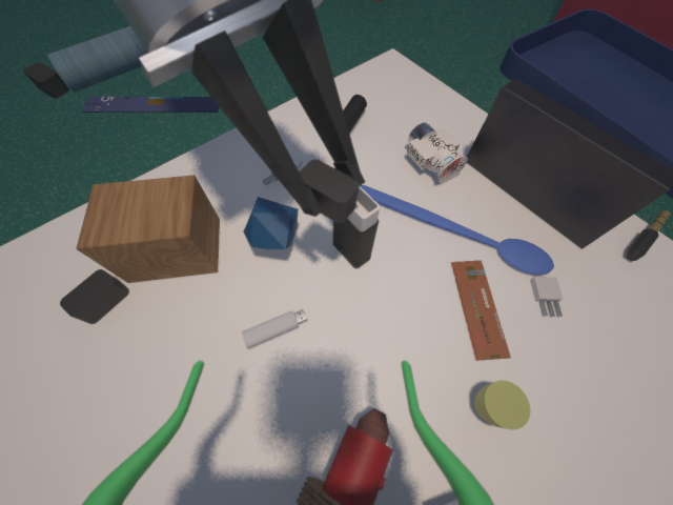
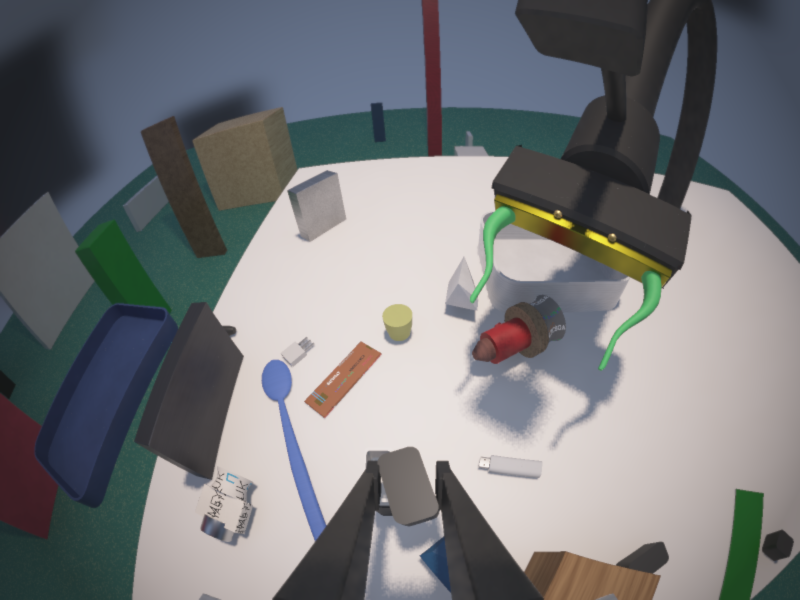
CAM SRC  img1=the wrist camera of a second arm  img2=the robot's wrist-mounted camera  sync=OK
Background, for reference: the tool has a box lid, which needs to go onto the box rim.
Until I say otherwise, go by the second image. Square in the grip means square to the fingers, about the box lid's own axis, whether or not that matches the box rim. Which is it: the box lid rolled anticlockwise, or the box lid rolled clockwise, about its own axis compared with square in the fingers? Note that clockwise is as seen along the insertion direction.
anticlockwise

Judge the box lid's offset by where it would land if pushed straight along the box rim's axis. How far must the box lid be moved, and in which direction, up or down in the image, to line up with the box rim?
8.6 mm up

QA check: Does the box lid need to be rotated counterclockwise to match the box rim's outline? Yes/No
No

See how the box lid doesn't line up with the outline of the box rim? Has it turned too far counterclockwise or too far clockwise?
counterclockwise

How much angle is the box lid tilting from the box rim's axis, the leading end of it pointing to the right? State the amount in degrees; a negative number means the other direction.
+3

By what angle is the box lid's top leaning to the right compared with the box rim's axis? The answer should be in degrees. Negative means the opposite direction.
-3
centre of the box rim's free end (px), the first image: (357, 198)
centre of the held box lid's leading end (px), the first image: (327, 201)
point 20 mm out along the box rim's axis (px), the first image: (359, 175)
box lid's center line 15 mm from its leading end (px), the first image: (327, 184)
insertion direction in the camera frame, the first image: [-0.01, 0.46, 0.89]
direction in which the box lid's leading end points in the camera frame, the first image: [-0.05, 0.49, 0.87]
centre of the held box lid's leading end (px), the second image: (411, 491)
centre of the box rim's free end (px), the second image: (377, 474)
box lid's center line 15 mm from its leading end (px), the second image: (407, 485)
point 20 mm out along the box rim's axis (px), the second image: (371, 464)
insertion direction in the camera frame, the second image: [0.06, 0.69, 0.72]
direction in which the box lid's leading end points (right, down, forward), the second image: [0.12, 0.68, 0.72]
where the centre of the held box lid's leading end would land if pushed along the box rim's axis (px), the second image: (411, 491)
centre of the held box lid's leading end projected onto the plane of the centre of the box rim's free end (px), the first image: (327, 202)
